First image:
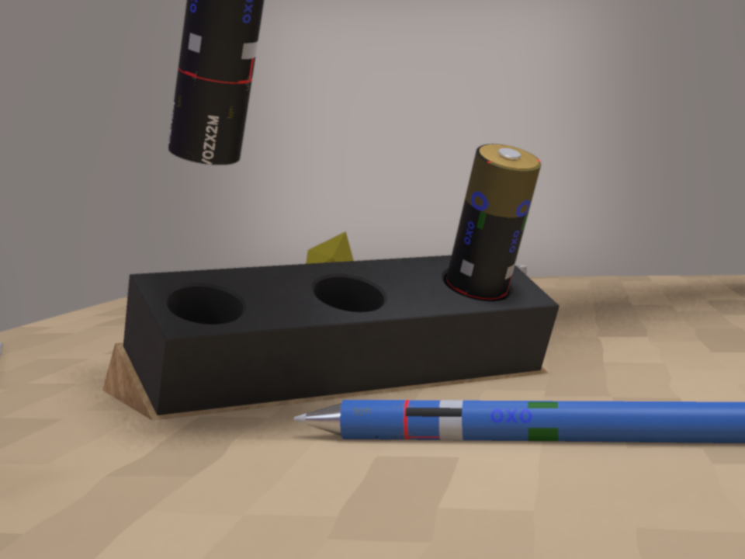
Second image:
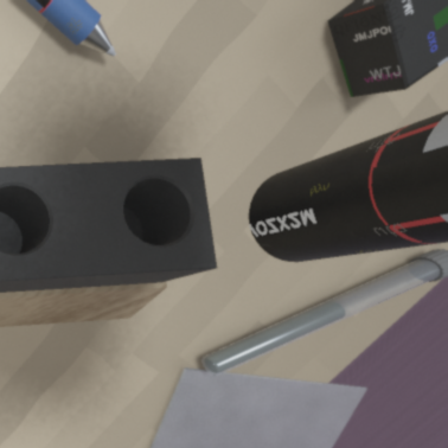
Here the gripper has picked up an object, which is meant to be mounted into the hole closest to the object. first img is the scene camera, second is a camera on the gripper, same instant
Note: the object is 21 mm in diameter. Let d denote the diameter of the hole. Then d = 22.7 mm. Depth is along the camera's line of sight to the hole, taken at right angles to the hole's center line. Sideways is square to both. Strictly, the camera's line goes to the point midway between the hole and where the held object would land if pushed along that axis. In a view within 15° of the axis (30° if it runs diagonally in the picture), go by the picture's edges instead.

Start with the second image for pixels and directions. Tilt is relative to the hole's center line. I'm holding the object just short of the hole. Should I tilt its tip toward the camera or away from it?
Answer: Toward the camera.
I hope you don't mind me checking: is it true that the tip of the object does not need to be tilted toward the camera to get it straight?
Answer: No
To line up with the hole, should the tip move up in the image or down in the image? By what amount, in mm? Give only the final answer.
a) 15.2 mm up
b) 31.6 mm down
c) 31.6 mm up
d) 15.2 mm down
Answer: a
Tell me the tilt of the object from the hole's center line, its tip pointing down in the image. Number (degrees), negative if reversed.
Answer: -4
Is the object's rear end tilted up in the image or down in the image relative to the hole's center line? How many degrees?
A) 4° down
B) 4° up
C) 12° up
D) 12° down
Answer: A
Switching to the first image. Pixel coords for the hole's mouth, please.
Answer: [205, 303]
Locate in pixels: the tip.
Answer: [203, 154]
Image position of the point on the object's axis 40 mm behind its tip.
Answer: [223, 16]
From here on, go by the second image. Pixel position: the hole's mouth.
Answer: [158, 210]
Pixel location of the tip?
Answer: [293, 216]
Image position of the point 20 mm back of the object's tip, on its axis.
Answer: [402, 189]
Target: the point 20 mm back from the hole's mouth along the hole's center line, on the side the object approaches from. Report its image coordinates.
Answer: [209, 185]
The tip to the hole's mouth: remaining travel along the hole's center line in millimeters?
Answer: 40.6 mm
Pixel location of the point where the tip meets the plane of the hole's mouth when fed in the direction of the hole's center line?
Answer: [164, 259]
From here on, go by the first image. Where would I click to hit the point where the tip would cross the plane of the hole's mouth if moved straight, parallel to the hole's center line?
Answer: [189, 276]
